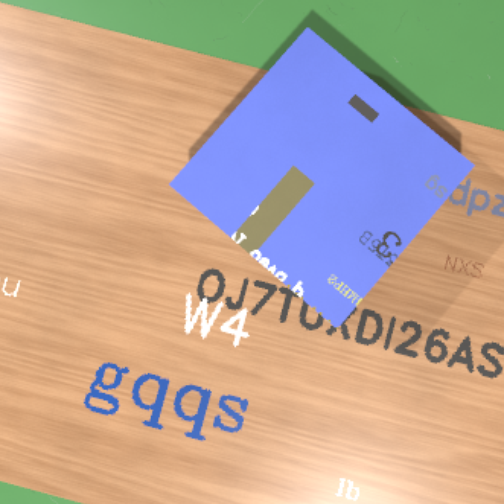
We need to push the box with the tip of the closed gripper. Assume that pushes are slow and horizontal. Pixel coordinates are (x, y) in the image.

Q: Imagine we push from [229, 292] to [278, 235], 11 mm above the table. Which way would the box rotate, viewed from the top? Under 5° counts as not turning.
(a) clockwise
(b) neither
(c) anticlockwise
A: b
